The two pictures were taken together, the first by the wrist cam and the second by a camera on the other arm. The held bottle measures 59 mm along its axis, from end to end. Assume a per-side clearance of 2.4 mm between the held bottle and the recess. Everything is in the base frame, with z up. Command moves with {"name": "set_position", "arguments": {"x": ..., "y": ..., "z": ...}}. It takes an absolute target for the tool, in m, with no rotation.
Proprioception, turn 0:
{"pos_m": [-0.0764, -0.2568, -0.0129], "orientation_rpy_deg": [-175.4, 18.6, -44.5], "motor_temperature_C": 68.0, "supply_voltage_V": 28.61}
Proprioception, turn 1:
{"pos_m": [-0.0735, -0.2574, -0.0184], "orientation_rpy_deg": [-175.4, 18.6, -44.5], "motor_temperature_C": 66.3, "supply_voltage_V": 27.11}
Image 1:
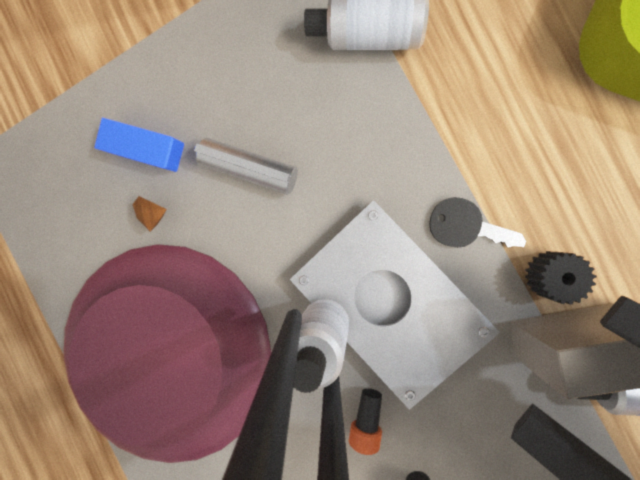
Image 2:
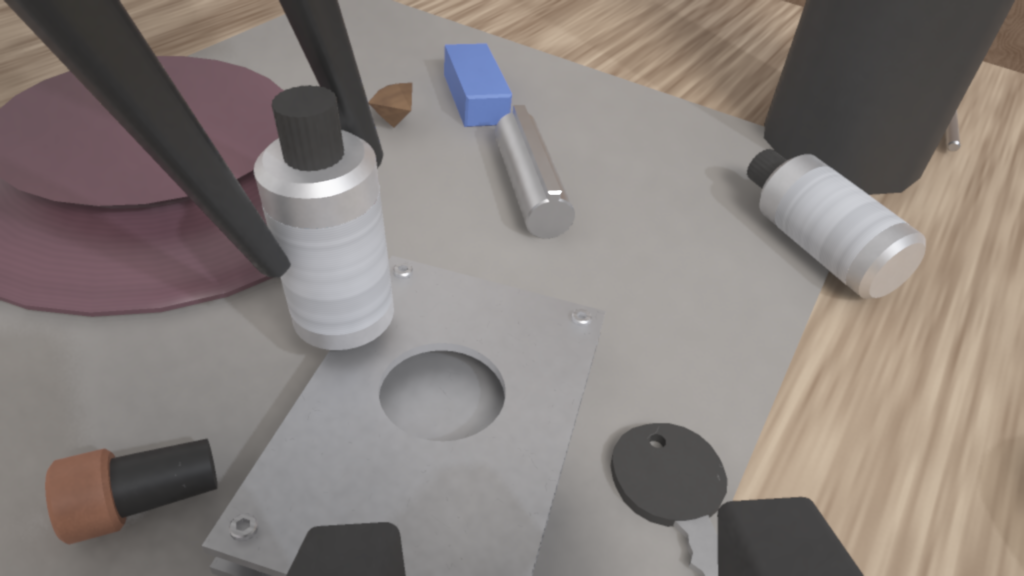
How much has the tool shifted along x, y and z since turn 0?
[0.0029, -0.0006, -0.0055]
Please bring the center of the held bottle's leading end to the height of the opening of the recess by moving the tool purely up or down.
{"name": "set_position", "arguments": {"x": -0.0735, "y": -0.2574, "z": -0.0204}}
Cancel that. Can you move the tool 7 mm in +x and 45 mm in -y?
{"name": "set_position", "arguments": {"x": -0.0665, "y": -0.3024, "z": -0.0184}}
